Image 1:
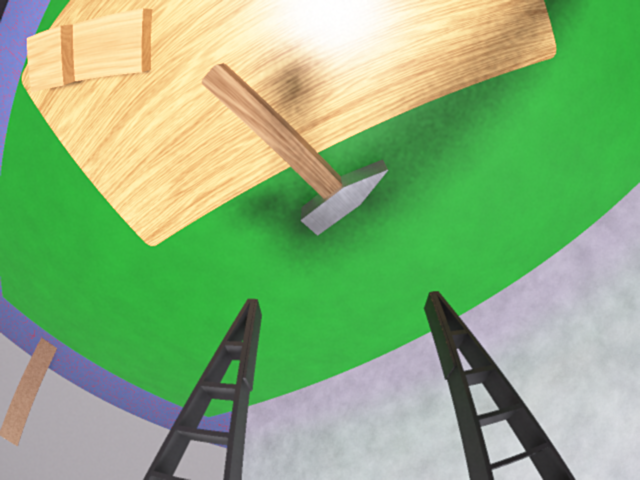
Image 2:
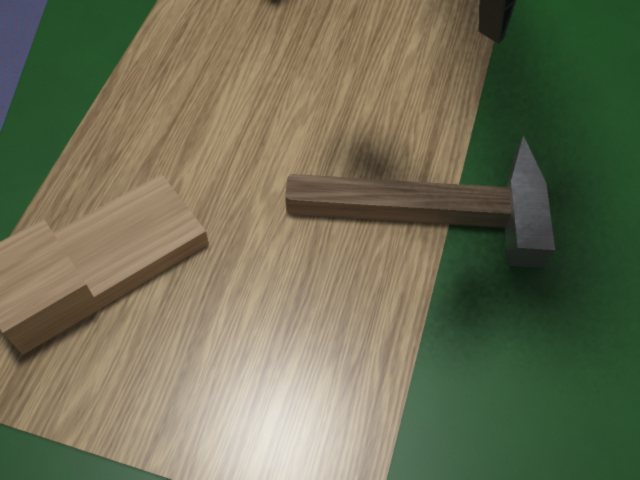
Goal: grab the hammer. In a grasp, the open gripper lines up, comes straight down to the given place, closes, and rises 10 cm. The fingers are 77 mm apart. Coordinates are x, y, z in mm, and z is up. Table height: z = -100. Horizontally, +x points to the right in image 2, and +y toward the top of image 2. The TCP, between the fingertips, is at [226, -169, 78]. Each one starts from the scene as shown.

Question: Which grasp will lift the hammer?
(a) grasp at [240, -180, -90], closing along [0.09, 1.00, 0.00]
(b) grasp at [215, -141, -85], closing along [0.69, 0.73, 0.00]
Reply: (a)
